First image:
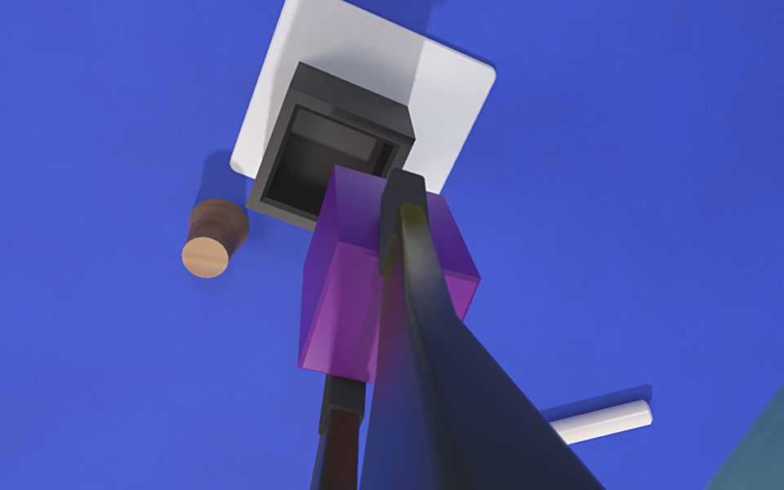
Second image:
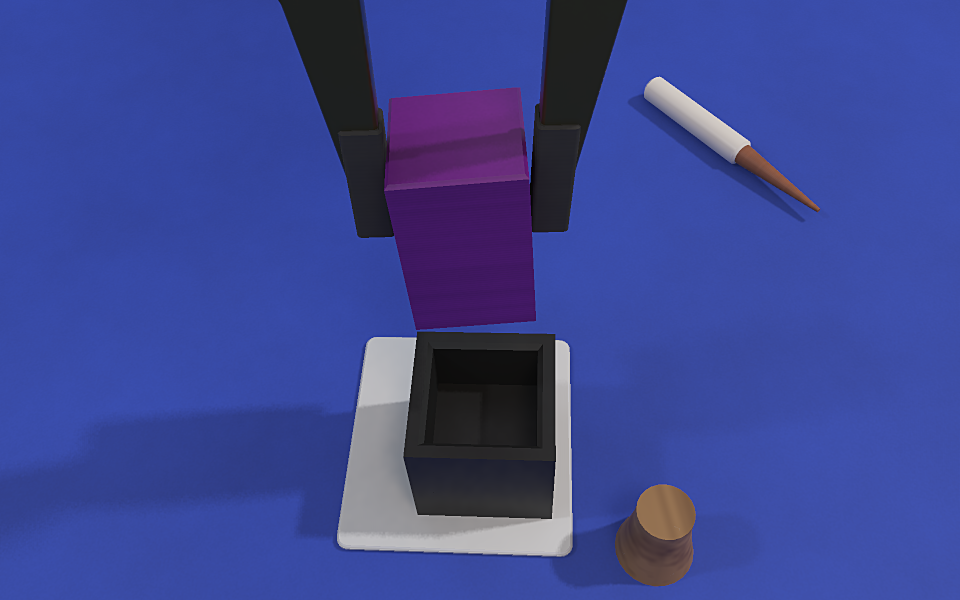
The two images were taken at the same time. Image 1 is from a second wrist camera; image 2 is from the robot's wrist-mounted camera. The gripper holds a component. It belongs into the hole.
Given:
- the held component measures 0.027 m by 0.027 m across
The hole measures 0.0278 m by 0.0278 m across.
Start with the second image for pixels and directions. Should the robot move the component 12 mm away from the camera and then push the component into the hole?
No. That move goes the wrong way. Tilt the component's back end 2° right and 2° towards the camera, pivoting on its tip. Roll it 5° clockwise, as seen from its back end. Shift the component 12 mm towards the camera. Then push it straight in.
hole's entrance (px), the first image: [328, 173]
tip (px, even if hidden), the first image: [372, 229]
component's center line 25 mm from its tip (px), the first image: [380, 276]
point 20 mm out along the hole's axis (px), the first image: [325, 200]
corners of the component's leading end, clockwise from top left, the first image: [336, 167], [439, 196], [404, 287], [307, 262]
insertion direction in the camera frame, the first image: [-0.04, -0.44, 0.90]
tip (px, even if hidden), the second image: [474, 281]
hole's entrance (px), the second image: [482, 392]
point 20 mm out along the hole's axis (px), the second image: [479, 349]
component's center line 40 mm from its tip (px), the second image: [457, 152]
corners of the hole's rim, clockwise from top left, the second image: [432, 345], [537, 347], [536, 443], [423, 440]
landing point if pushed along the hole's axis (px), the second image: [479, 352]
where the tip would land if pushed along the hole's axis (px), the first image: [370, 184]
